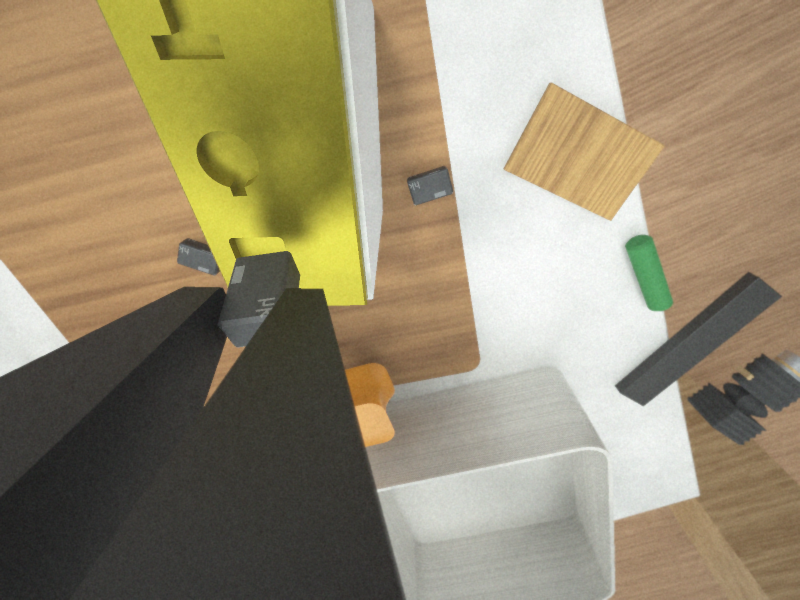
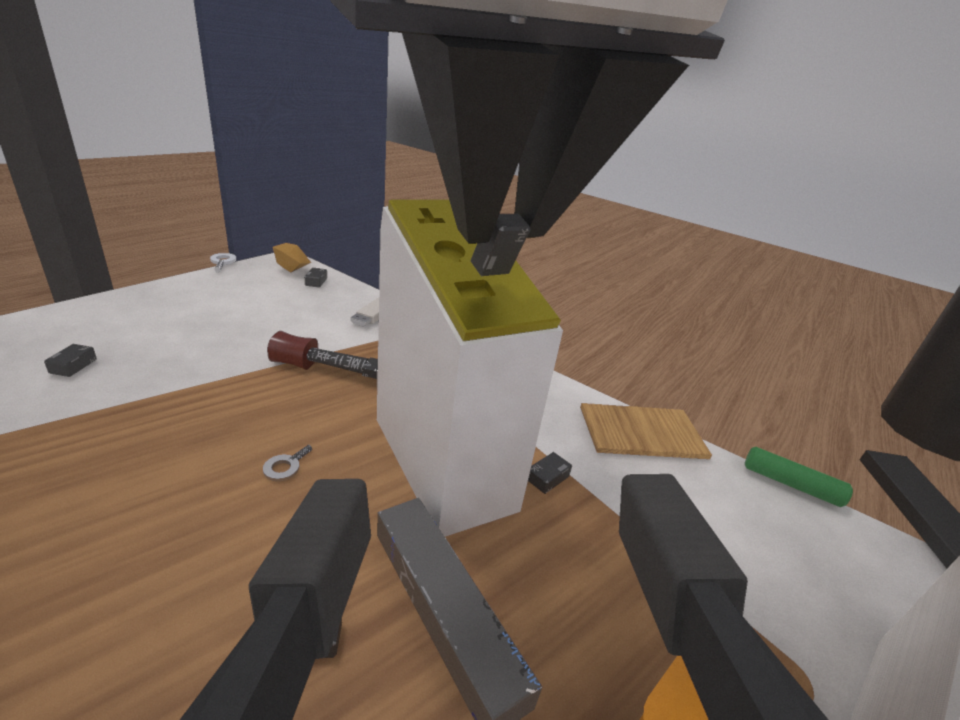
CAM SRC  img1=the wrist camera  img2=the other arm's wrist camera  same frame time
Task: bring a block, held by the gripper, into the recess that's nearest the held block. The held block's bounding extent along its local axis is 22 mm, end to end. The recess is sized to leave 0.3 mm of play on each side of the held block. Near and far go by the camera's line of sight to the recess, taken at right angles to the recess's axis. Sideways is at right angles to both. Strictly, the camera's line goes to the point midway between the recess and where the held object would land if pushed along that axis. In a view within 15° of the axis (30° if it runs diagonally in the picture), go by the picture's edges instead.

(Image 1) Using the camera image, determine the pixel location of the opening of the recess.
(260, 252)
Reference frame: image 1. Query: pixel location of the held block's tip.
(269, 265)
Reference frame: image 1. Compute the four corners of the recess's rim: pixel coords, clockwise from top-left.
(227, 238), (282, 236), (290, 266), (239, 267)
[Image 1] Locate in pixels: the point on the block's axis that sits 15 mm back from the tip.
(261, 309)
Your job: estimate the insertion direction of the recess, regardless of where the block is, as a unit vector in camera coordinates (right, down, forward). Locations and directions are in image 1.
[-0.03, -0.70, 0.71]
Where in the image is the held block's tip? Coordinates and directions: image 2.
(489, 268)
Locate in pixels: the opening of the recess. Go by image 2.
(475, 288)
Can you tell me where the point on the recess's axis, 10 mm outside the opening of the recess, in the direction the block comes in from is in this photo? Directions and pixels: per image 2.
(481, 268)
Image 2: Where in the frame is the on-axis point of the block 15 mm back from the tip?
(503, 237)
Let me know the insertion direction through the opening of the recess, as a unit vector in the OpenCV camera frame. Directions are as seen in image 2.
[-0.23, 0.69, 0.69]
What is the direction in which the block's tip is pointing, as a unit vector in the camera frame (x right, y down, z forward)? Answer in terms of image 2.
[-0.33, 0.65, 0.69]
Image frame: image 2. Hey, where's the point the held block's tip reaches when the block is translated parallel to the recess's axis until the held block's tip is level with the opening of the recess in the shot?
(484, 285)
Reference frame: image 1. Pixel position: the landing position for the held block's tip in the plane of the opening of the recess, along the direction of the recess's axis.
(276, 247)
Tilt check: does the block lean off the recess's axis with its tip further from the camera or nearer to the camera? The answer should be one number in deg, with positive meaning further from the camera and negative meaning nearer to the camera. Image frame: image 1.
-1
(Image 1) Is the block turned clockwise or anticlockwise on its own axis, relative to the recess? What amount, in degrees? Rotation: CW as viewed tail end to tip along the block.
5° anticlockwise
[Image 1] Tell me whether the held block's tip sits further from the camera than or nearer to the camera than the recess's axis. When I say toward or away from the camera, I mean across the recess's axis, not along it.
nearer
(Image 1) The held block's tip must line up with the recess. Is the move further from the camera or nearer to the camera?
further
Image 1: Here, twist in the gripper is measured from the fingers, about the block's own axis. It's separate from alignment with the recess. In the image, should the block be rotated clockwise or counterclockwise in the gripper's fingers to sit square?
clockwise
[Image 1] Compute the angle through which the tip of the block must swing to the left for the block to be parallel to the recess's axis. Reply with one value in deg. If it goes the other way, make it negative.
-6
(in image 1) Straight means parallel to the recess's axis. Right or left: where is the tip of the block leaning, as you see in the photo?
left
